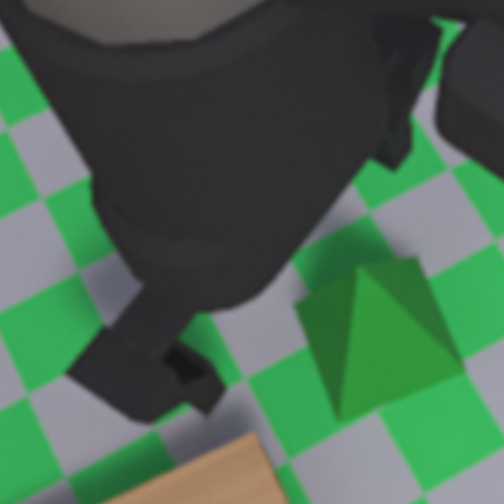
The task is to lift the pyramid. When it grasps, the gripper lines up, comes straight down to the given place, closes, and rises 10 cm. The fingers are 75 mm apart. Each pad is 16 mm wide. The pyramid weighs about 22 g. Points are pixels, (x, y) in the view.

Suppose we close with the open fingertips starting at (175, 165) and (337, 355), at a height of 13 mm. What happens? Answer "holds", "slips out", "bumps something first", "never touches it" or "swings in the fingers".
bumps something first
